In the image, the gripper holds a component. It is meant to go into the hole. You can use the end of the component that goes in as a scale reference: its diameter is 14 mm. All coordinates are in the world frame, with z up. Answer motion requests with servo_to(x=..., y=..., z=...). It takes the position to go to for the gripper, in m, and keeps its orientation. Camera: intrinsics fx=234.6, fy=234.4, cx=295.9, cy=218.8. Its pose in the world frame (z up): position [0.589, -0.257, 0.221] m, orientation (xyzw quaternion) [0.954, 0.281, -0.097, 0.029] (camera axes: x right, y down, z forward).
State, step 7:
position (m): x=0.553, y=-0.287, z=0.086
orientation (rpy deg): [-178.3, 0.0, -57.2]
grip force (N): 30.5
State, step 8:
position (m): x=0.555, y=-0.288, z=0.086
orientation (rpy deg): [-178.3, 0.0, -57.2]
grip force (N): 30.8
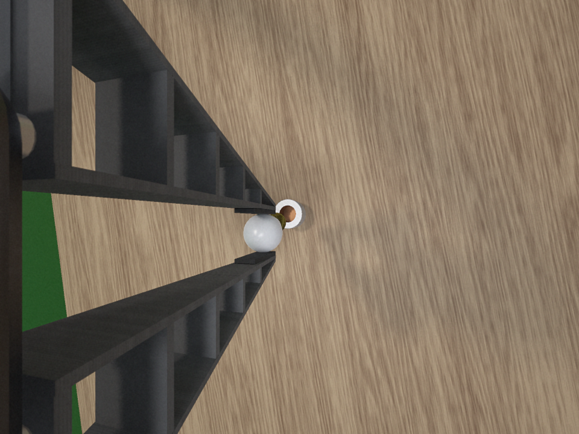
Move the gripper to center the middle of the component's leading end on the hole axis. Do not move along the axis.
servo_to(x=0.549, y=-0.284, z=0.086)
